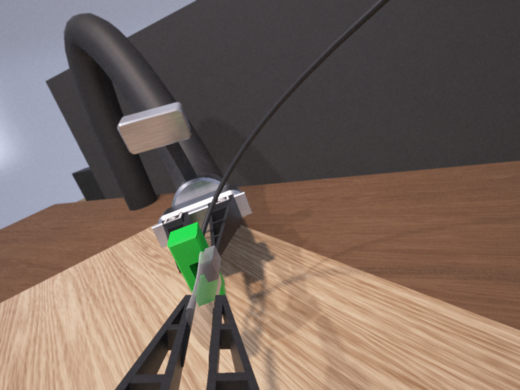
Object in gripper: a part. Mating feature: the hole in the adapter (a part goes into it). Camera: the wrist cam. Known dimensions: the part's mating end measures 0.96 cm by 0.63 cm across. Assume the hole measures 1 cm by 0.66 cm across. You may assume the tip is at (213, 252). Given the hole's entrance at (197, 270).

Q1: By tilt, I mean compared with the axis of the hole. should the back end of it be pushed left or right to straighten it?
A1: right
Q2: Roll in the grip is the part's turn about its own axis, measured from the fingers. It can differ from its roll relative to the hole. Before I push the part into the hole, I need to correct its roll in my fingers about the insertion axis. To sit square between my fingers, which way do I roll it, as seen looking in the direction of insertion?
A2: Clockwise
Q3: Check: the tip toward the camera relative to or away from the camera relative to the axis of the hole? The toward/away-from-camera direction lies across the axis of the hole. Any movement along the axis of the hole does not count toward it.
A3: Toward
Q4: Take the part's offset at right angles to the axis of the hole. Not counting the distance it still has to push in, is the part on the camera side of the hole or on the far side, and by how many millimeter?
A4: On the camera side, 11.8 mm.
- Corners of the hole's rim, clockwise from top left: (188, 265), (199, 261), (206, 275), (195, 279)
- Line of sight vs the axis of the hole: 32°
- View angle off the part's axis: 32°
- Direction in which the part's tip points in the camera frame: [-0.07, -0.34, 0.94]
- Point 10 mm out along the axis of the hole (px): (197, 280)
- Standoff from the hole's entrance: 1.0 mm
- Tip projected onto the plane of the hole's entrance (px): (213, 251)
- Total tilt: 6°
